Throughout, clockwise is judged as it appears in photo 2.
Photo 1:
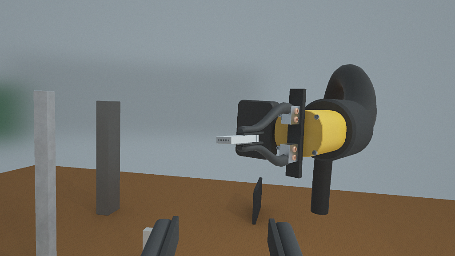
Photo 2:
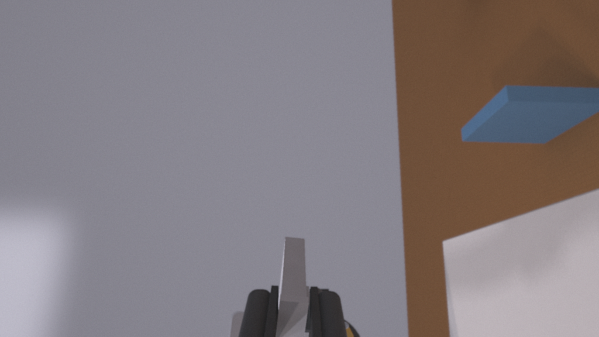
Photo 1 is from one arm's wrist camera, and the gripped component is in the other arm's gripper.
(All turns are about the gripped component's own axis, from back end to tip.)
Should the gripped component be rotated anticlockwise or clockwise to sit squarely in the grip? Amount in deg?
5° anticlockwise

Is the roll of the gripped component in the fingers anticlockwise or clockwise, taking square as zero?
clockwise
